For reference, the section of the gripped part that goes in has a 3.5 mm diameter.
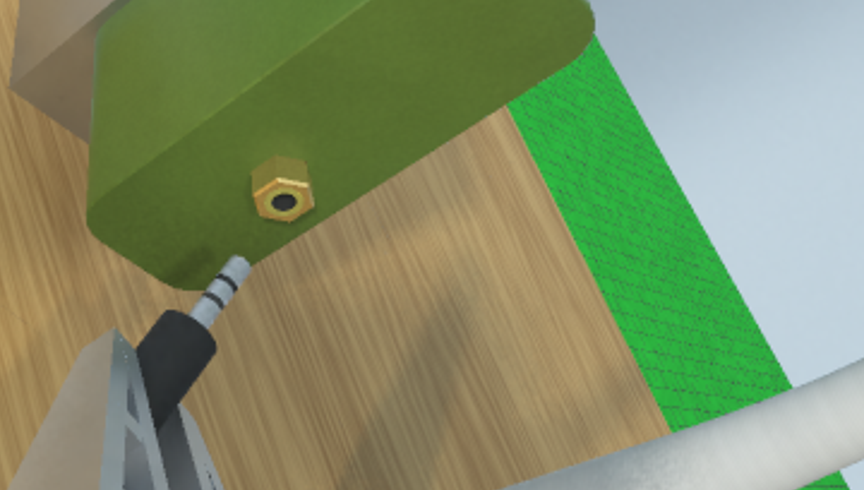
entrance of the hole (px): (284, 202)
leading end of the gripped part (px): (242, 262)
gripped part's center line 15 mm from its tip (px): (185, 338)
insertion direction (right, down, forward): [0.03, -0.70, 0.71]
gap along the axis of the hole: 12.7 mm
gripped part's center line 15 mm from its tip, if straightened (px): (247, 345)
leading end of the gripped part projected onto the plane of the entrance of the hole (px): (238, 198)
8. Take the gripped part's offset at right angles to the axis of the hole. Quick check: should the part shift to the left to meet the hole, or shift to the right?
It should shift to the right.
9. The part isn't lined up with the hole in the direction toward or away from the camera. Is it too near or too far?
Too near
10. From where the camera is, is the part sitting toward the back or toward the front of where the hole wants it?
front
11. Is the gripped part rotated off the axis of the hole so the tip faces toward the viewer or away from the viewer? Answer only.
toward
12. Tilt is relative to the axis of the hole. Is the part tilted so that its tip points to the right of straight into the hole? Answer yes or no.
yes
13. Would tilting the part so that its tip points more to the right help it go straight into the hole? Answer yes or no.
no
